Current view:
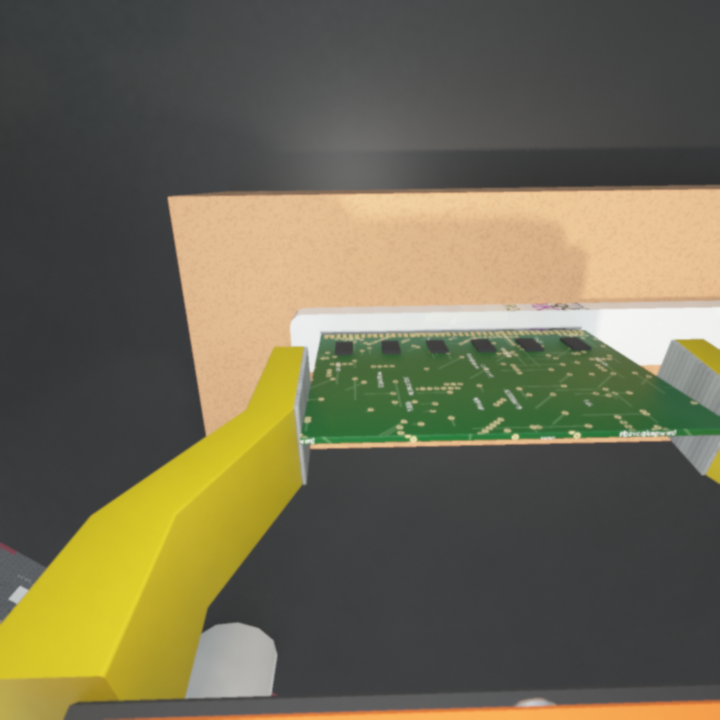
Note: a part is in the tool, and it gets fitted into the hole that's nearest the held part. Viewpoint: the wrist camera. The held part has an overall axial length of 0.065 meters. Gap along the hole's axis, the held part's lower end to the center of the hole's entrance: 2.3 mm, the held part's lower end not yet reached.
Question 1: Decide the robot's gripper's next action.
It's lined up and straight, so guide it straight in.

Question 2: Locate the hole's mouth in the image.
(451, 332)

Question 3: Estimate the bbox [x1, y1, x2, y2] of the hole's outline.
[325, 327, 577, 337]

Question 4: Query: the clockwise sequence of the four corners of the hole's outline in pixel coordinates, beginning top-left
(325, 332), (577, 327), (576, 333), (326, 337)

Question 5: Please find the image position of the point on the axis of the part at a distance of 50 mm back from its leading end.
(498, 403)

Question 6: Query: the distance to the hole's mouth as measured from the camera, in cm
15.6 cm

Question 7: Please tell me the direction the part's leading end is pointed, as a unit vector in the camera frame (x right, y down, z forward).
[-0.02, -0.37, 0.93]

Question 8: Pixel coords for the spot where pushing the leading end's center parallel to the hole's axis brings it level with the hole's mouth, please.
(451, 332)

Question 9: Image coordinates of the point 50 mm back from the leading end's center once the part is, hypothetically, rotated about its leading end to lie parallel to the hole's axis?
(498, 403)

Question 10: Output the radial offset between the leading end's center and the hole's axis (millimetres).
0.1 mm
